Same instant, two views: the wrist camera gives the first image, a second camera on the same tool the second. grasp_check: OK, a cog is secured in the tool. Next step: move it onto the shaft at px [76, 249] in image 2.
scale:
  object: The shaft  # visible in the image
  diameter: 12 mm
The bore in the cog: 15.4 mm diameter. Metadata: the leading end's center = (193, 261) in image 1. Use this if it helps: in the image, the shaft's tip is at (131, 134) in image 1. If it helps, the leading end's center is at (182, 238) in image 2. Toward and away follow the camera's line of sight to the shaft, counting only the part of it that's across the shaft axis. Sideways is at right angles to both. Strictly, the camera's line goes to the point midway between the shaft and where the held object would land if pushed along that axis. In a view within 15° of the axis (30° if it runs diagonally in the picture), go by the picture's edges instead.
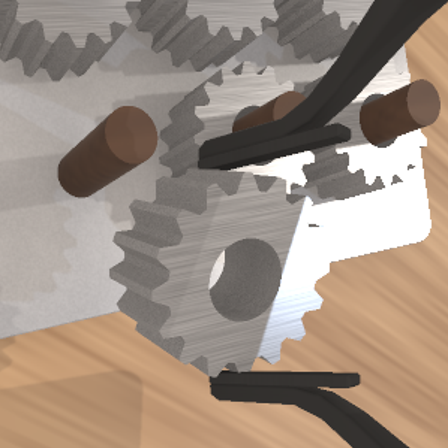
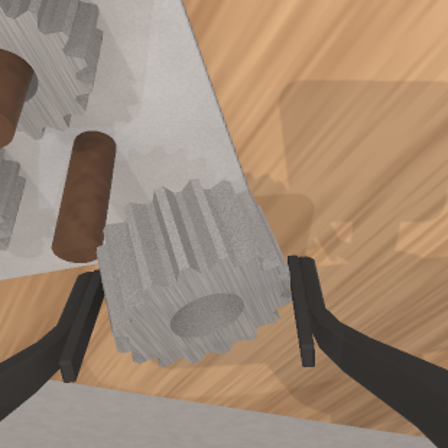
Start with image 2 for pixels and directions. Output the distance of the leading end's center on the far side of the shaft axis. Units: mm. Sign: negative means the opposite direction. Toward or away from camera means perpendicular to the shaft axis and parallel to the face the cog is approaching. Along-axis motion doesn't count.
-16.6

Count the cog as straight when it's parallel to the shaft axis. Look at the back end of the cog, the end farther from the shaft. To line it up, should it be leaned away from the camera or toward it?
Away

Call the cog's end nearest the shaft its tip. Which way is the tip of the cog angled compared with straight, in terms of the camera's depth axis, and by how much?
Away from the camera, 4°

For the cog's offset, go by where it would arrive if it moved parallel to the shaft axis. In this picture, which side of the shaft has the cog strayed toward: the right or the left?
It has strayed toward the right.

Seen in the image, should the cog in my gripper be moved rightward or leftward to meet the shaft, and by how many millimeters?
Leftward, 23.7 mm

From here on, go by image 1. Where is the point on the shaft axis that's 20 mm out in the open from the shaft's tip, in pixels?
(175, 101)

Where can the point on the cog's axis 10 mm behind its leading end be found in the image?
(217, 270)

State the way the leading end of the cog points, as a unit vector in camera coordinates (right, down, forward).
[-0.40, -0.30, 0.87]

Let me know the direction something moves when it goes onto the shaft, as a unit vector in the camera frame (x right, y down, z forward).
[-0.40, -0.03, 0.92]

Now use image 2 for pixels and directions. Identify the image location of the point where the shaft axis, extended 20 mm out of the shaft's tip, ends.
(63, 326)

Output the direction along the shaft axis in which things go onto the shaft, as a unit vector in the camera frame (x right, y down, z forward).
[-0.03, -0.73, 0.69]

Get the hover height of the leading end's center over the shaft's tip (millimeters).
5.9

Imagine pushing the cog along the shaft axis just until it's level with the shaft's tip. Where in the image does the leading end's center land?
(182, 217)

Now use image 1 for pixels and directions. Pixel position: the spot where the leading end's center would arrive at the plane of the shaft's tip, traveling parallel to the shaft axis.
(180, 264)
